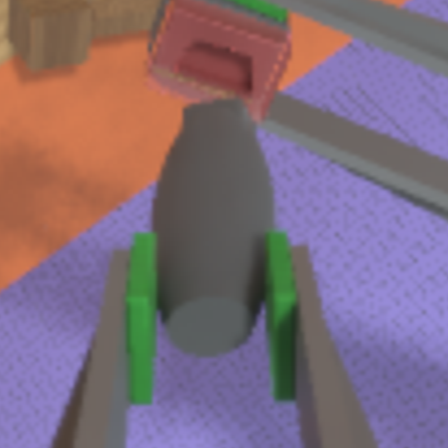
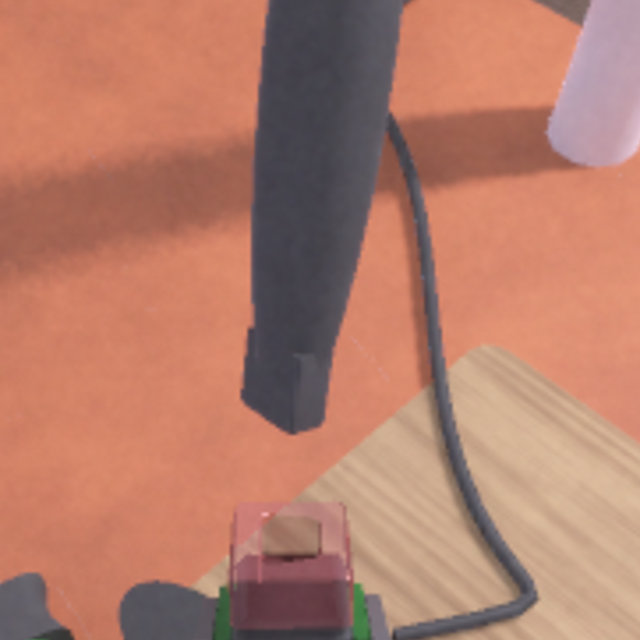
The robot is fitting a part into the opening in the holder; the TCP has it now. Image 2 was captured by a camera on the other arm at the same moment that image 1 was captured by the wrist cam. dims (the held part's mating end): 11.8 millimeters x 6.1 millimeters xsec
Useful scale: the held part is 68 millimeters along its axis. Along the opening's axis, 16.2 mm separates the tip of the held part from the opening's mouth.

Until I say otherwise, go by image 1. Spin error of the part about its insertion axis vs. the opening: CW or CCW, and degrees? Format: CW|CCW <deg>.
CCW 31

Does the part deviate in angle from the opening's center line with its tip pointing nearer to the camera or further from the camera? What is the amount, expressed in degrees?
8° further

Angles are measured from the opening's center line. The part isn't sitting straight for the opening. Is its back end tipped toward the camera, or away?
Toward
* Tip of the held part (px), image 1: [215, 118]
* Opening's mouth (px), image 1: [217, 69]
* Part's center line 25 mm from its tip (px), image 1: [214, 179]
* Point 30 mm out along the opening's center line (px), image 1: [215, 160]
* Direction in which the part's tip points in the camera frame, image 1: [0.00, -0.44, 0.90]
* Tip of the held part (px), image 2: [284, 416]
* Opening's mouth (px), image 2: [290, 537]
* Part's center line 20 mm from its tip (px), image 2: [305, 243]
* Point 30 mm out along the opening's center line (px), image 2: [286, 300]
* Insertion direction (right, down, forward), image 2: [0.01, 0.85, 0.52]
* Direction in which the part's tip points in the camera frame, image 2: [-0.12, 0.87, 0.48]
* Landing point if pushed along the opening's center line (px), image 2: [286, 537]
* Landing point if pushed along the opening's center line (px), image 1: [216, 71]

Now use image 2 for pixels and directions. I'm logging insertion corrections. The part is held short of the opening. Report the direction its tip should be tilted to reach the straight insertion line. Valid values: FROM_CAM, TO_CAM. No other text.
FROM_CAM

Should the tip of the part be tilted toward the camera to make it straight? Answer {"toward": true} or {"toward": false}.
{"toward": false}
